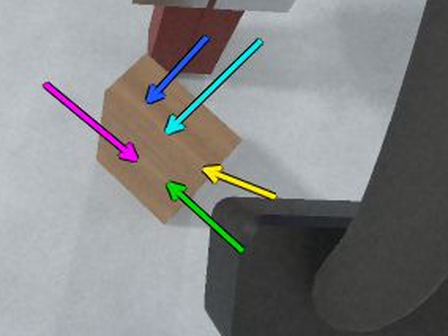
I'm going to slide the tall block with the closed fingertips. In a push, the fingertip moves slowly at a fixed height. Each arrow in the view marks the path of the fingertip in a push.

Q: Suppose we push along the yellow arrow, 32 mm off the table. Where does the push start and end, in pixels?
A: From (273, 196) to (205, 169)

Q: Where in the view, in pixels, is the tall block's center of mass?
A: (156, 151)

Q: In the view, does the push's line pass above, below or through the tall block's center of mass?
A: Through it

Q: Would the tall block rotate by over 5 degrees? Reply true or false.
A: false
